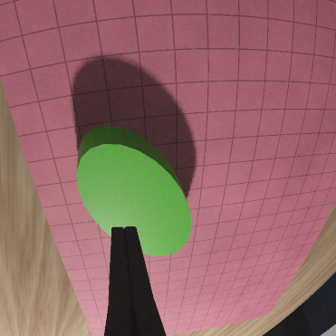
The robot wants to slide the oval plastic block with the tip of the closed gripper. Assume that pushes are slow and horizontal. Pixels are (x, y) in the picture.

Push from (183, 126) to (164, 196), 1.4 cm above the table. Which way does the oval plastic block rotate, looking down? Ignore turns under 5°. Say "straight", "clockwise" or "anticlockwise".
clockwise
